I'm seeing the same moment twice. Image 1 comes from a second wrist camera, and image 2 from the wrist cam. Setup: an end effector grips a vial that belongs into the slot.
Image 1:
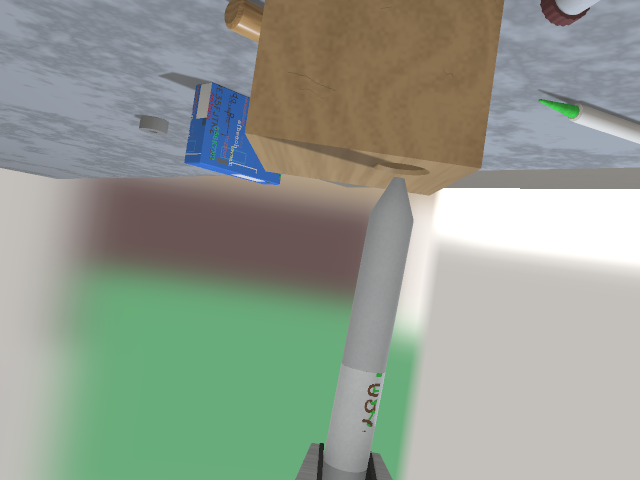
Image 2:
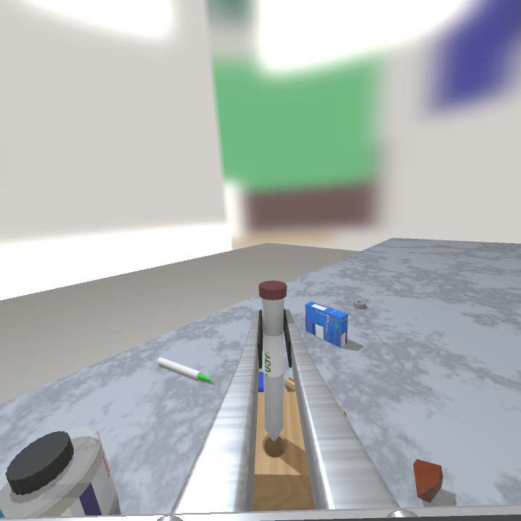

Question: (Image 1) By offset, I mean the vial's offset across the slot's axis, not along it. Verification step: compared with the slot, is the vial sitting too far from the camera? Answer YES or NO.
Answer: YES
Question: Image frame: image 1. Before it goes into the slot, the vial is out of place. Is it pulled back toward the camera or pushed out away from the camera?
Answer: Pushed out
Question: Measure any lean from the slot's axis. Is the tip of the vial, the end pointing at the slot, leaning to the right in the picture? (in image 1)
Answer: Yes
